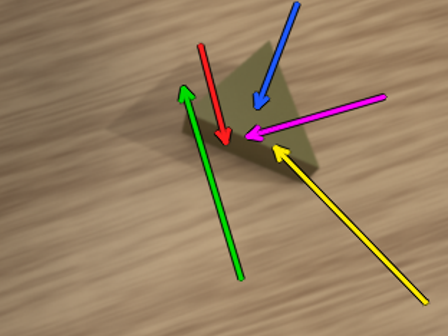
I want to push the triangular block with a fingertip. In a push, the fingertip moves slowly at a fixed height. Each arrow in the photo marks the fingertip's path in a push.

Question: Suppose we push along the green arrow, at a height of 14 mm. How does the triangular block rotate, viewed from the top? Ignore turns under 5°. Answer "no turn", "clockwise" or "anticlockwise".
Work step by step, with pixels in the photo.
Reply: The push goes from (241, 278) to (183, 88).
In the photo, it goes mostly up.
The center of mass is at (252, 116).
The push's line passes left of the center of mass.
Pushing up, left of the center of mass, turns it clockwise.
Answer: clockwise
